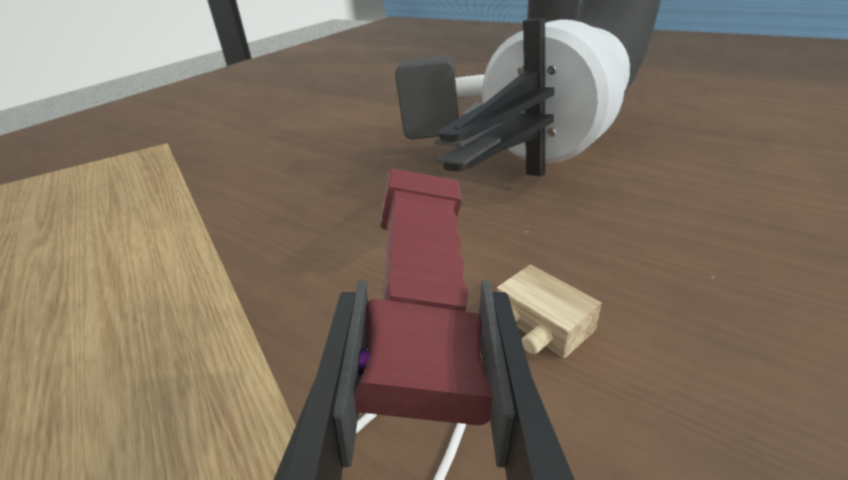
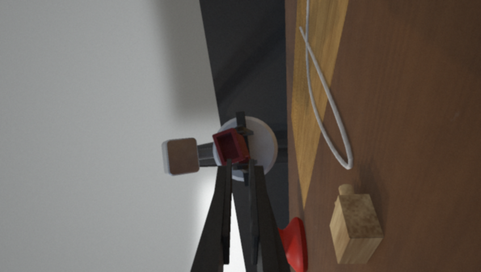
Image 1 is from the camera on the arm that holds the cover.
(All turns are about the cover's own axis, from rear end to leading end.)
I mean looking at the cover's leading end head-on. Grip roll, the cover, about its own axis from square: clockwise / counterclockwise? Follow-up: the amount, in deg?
Counterclockwise, 12 deg
